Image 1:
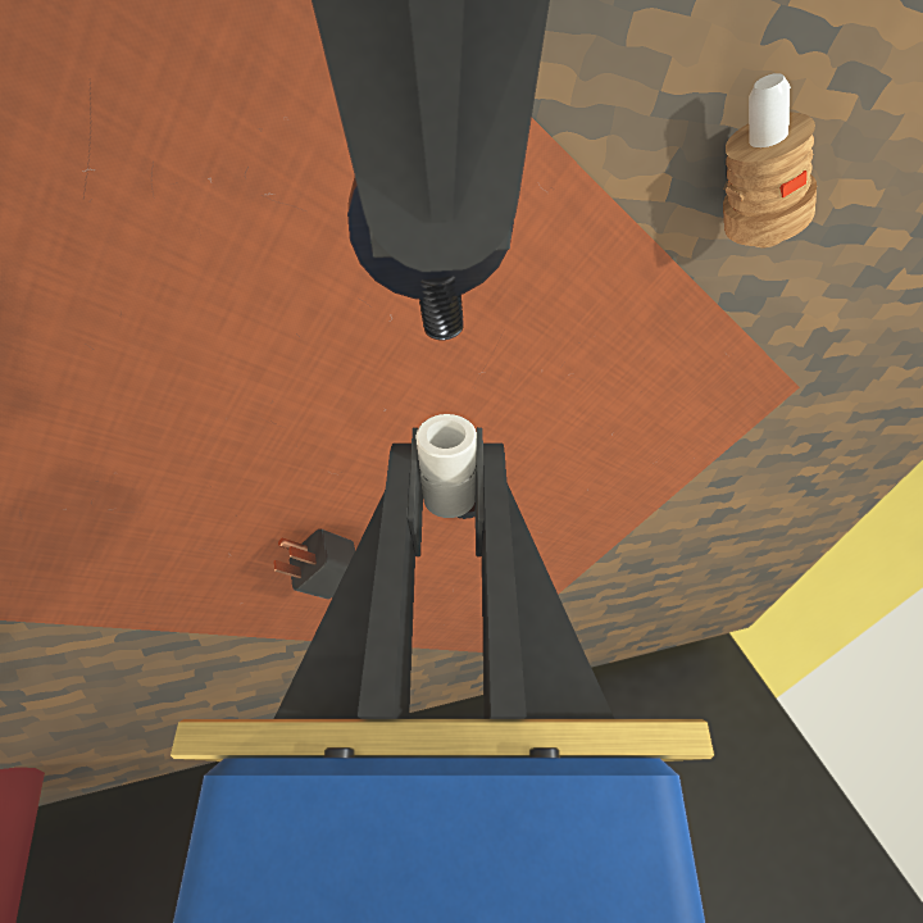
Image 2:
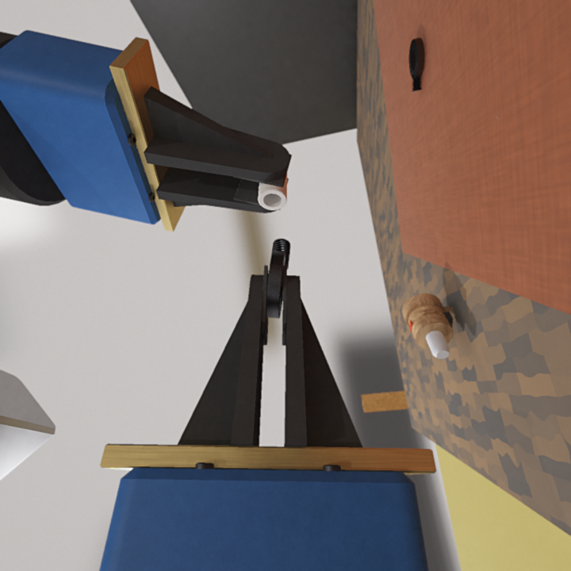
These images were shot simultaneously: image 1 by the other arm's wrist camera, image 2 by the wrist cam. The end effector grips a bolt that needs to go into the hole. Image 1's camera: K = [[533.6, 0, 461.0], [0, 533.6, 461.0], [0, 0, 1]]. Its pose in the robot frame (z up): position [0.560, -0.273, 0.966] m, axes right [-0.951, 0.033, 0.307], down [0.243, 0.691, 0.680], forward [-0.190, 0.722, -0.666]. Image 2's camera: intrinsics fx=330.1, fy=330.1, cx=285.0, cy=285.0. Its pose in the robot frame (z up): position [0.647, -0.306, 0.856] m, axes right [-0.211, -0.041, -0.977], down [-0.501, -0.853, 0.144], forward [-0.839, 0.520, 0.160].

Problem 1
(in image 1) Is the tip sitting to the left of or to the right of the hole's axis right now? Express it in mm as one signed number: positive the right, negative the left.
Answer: 0.7
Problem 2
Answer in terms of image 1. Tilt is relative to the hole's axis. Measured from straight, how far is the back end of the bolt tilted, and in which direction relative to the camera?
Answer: 5°, toward the camera
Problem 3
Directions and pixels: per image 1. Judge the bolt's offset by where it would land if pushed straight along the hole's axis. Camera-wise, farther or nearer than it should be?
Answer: Farther
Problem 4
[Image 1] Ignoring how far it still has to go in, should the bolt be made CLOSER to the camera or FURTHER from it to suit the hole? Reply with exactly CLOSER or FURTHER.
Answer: CLOSER
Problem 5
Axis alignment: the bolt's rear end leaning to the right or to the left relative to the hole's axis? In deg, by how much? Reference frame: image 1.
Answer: Left, 3°
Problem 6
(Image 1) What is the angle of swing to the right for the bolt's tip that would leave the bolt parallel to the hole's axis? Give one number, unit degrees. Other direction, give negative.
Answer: -3
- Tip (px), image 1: (443, 327)
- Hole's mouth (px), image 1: (446, 434)
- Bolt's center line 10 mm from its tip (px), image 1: (438, 283)
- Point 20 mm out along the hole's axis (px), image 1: (442, 363)
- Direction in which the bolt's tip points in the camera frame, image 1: [0.07, 0.59, 0.81]
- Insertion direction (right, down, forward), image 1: [0.02, 0.65, 0.76]
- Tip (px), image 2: (281, 243)
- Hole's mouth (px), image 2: (272, 200)
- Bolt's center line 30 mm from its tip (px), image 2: (274, 303)
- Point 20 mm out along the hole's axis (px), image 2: (271, 233)
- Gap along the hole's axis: 24.8 mm
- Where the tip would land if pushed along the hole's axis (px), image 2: (282, 202)
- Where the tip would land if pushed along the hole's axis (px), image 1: (448, 418)
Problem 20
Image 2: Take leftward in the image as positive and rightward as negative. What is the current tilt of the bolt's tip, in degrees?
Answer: -5°
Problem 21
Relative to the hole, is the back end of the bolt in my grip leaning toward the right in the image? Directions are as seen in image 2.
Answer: No
